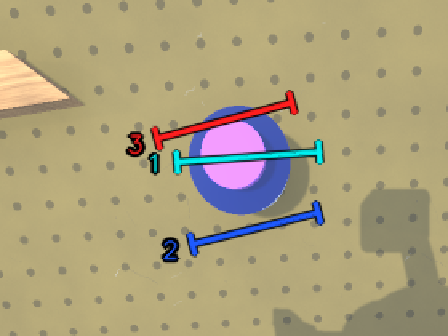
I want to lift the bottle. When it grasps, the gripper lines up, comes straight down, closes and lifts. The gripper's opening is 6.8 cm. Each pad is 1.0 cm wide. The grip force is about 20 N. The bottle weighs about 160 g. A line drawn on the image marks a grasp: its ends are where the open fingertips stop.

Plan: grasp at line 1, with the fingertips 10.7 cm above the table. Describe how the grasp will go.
It's held firmly, and lifts cleanly.
